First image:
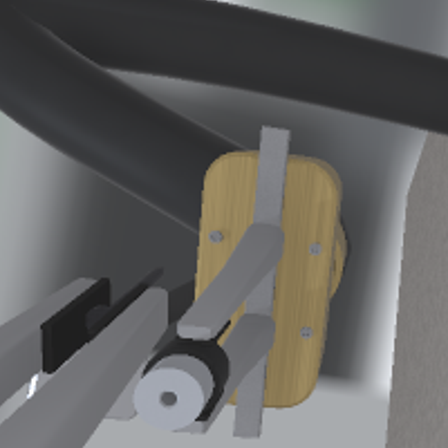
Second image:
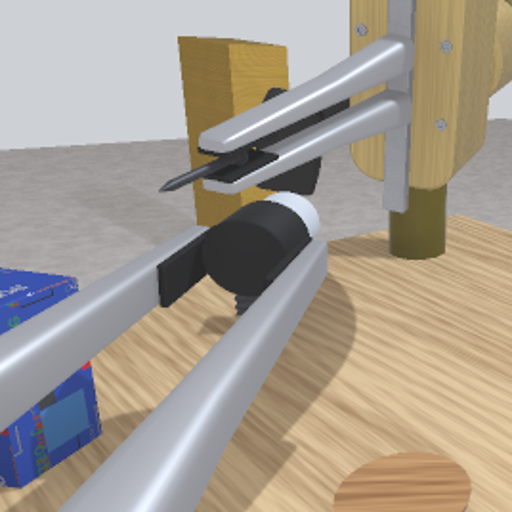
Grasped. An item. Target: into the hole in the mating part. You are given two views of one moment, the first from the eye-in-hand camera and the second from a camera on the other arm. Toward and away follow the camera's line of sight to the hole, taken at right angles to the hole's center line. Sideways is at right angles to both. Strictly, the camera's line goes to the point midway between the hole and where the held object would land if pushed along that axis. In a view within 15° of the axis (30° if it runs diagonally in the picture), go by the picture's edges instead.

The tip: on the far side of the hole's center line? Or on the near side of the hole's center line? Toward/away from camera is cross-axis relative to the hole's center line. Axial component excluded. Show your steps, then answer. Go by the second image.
Tip at (159, 191), hole at (288, 220)
Gap along the axis ≈ 1.2 mm
Pushed straight in, it lands at (156, 193)
Its miss has a component of 79.8 px to the far side
Scale that way ≈ 3.98 px/mm
Offset = 79.8 / 3.98 = 20.1 mm
=> Far side
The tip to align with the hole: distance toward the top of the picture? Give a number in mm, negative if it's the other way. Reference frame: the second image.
-21.4
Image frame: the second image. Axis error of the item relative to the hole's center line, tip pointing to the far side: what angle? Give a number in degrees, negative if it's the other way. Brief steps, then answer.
Tip at (159, 191)
20 mm back along its center line: (216, 164)
If it were straight, that would be at (201, 169)
The difference has a component of 14.2 px to the near side
At about 3.58 px/mm, that's 14.2 / 3.58 = 4.0 mm
Its back end leans asin(4.0 / 20) = 12° that way, so its tip points to the far side
=> 12
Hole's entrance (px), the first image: (168, 399)
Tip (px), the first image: (163, 267)
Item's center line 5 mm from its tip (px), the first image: (154, 275)
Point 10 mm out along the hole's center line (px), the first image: (156, 415)
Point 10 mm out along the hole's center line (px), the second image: (303, 207)
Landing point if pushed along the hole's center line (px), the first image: (165, 266)
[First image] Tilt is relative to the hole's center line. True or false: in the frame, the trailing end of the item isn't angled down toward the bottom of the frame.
False
